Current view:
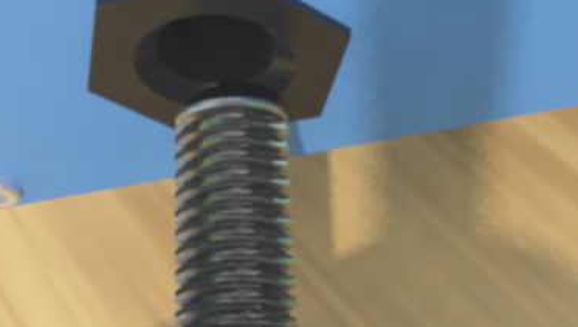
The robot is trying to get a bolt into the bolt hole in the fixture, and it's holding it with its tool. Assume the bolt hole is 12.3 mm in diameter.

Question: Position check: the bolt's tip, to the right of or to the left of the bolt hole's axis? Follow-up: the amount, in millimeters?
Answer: 2.0 mm right
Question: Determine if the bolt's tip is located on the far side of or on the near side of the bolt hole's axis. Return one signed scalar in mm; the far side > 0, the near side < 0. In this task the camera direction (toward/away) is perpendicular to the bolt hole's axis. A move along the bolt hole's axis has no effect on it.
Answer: 5.8
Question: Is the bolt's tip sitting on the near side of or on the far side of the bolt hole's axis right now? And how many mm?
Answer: 5.8 mm to the far side
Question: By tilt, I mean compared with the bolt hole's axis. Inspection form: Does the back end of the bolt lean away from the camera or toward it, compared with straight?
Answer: The back end leans 11° away from the camera.
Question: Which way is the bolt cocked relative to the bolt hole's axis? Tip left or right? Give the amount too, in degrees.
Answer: 4 degrees left
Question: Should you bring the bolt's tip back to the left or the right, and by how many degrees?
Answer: The right, 4°
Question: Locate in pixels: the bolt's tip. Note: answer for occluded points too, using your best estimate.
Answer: [231, 116]
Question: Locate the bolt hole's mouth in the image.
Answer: [215, 65]
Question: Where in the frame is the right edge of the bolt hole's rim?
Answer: [276, 67]
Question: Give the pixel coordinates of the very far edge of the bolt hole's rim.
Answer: [213, 99]
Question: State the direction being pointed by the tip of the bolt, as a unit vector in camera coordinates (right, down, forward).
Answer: [-0.05, -0.87, 0.49]
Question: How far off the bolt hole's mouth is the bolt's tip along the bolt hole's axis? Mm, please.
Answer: 2.3 mm
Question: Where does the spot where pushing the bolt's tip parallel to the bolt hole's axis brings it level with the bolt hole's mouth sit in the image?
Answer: [232, 98]
